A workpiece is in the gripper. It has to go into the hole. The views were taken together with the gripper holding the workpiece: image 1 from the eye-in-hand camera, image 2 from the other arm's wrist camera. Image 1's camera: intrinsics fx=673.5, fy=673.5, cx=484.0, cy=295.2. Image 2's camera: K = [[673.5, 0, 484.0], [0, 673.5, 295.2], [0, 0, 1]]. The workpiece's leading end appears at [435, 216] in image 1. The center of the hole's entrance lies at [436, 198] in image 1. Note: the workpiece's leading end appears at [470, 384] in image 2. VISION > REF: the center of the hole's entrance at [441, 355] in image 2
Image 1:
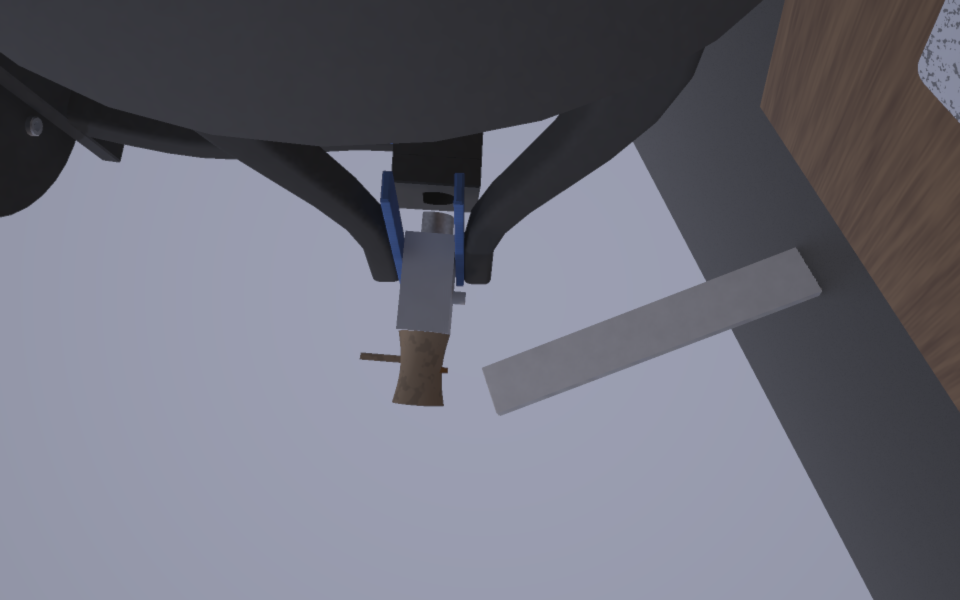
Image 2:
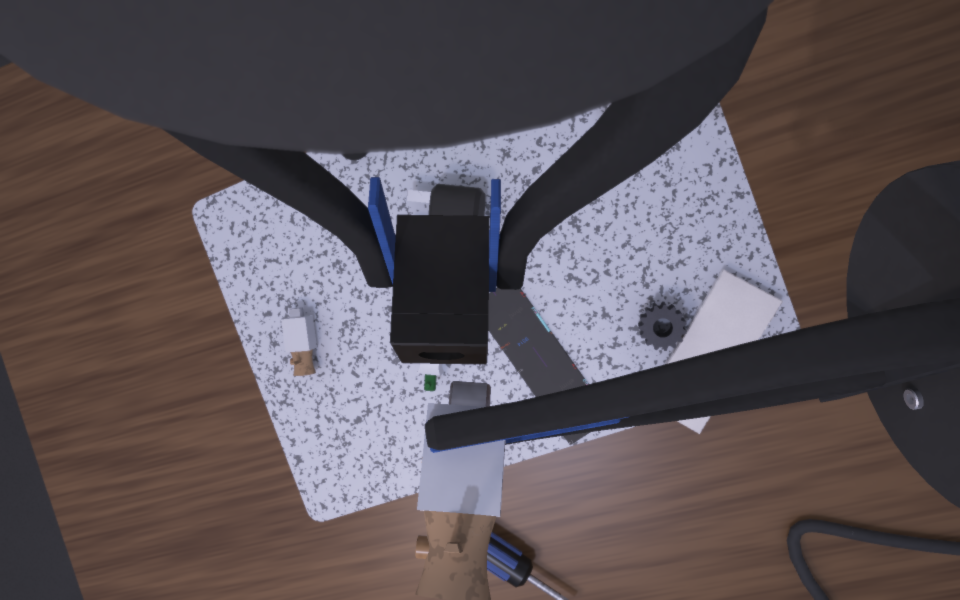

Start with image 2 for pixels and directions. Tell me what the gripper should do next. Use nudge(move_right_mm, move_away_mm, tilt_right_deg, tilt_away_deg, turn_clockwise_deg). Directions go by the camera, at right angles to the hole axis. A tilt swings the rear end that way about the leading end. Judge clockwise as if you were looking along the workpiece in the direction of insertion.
nudge(-6.3, 0.1, 4, 2, 2)
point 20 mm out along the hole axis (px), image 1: [431, 283]
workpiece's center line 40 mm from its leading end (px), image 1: [418, 398]
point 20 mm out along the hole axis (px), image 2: [438, 451]
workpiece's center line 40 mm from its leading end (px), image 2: [453, 591]
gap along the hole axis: 6.0 mm
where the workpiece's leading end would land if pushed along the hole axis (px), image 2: [471, 356]
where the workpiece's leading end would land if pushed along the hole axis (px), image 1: [436, 189]
